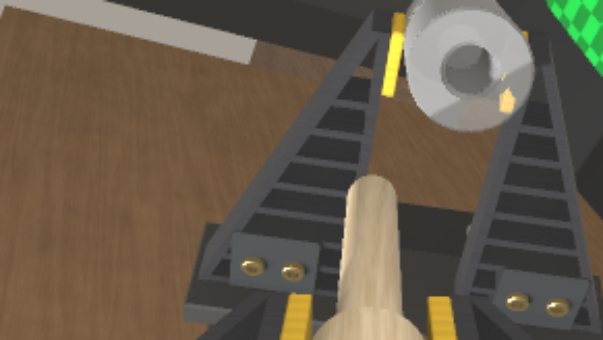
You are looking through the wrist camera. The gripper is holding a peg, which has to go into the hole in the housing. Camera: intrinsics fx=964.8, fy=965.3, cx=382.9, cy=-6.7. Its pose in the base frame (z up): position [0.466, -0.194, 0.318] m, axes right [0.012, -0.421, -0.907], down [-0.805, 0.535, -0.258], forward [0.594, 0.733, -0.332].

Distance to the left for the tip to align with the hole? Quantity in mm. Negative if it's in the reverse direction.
-16.1
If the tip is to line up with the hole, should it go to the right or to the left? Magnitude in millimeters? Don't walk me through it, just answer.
Right, 16.1 mm
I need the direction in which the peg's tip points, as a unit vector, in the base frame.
[0.69, 0.66, -0.29]
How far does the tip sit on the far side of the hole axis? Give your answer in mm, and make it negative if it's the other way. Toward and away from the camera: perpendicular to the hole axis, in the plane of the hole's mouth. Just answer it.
12.1
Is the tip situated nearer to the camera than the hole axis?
No
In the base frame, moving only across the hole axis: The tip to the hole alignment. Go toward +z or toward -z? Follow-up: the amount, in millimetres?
-z, 8.2 mm
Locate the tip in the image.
[372, 198]
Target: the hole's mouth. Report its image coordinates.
[470, 70]
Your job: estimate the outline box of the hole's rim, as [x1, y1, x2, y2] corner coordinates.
[445, 45, 496, 95]
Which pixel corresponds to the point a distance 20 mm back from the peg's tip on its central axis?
[370, 260]
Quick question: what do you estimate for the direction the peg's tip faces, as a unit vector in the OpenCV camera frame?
[0.00, -0.13, 0.99]
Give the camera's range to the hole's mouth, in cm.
13.7 cm
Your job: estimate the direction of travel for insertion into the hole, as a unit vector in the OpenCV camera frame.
[0.00, -0.13, 0.99]
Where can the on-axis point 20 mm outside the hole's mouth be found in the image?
[486, 105]
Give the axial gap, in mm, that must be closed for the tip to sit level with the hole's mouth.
Can't tell exactly when looking along the axis: probably 7 to 22 mm. A look from the side would help.
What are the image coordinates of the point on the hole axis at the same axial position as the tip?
[479, 89]
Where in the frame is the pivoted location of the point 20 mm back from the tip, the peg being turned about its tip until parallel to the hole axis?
[370, 260]
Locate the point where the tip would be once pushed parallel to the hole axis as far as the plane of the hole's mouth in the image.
[372, 171]
